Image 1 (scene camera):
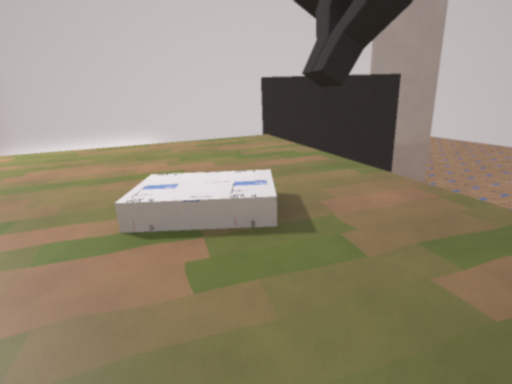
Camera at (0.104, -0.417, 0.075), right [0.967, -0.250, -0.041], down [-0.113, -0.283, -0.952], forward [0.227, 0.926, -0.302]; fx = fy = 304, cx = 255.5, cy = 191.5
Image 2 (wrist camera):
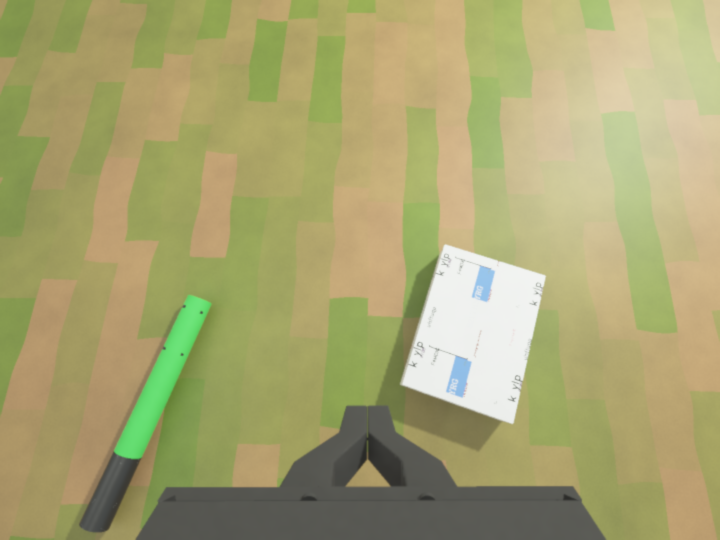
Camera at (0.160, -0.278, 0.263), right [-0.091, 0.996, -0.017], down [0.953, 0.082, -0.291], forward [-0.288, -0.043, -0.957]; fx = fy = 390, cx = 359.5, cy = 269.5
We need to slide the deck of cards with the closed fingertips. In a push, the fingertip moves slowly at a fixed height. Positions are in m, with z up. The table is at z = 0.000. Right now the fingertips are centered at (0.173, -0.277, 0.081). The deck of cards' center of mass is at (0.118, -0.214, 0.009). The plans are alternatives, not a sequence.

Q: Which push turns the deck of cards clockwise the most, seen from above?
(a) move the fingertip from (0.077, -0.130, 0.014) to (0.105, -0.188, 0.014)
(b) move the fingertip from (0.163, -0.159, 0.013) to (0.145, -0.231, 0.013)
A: (b)
